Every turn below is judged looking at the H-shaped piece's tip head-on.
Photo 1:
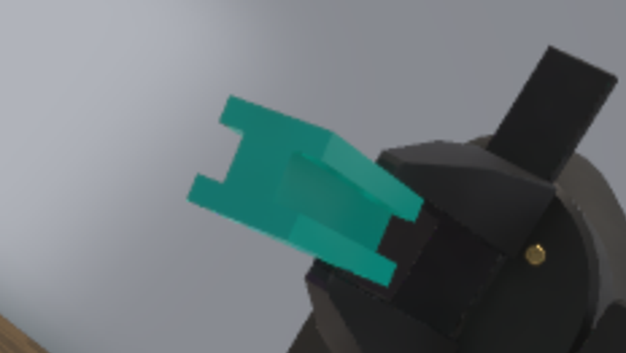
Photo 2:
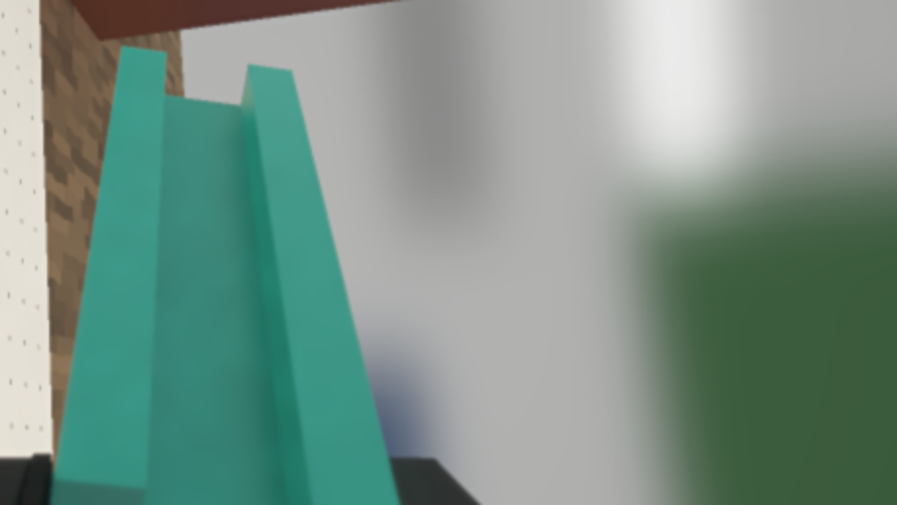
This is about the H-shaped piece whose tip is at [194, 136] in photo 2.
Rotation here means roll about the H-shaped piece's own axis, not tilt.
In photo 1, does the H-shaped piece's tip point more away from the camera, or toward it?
Toward
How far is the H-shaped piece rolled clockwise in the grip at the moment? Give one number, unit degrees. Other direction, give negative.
-8.9
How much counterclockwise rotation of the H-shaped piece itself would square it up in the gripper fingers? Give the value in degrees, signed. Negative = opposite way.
-8.9
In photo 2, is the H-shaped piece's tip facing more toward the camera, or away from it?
Away
